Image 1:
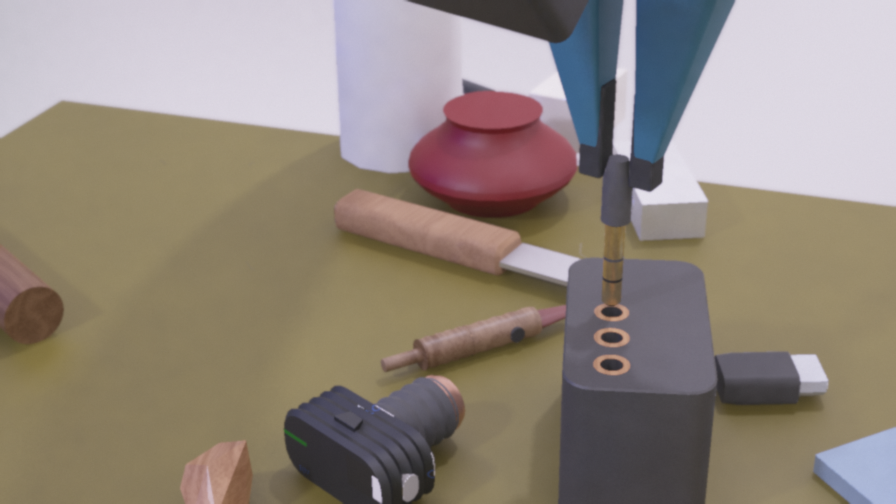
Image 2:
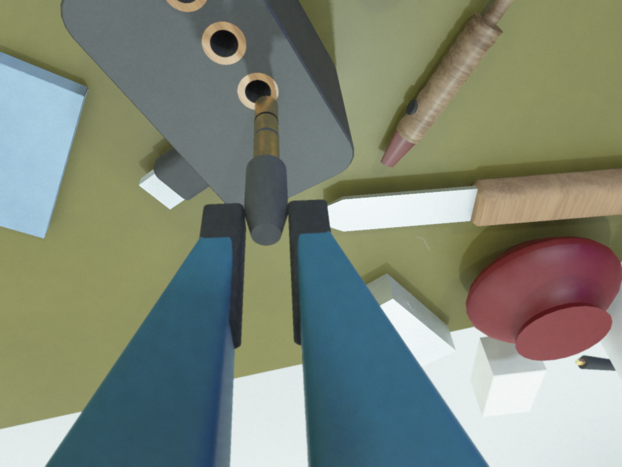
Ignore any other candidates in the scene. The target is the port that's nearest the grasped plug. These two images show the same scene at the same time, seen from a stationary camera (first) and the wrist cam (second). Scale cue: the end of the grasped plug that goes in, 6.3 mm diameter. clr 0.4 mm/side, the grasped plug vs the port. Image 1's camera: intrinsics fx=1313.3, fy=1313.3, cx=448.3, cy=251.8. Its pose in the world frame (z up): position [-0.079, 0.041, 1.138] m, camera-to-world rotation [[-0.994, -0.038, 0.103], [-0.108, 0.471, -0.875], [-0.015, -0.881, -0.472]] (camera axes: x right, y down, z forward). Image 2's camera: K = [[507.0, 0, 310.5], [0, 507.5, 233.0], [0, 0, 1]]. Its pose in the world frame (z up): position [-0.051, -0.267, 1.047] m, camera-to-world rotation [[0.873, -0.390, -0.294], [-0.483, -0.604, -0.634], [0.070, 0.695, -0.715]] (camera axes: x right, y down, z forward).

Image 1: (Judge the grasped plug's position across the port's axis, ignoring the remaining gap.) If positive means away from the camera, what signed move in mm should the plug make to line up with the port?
-3.7 mm

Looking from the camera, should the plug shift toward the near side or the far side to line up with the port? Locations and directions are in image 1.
Near side
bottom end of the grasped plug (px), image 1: (611, 302)
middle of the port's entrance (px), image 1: (611, 312)
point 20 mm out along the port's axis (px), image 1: (614, 257)
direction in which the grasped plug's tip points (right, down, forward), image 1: [0.01, 0.88, 0.48]
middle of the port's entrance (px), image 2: (258, 91)
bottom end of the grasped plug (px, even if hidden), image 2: (266, 104)
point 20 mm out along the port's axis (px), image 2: (257, 132)
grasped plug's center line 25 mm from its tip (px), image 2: (266, 158)
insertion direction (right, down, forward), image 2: [-0.07, -0.70, 0.72]
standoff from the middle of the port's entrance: 1.3 mm
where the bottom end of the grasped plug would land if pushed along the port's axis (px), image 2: (266, 102)
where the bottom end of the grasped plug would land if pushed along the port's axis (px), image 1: (610, 306)

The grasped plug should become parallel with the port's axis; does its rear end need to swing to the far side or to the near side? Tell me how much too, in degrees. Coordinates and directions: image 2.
far side, 0.1°
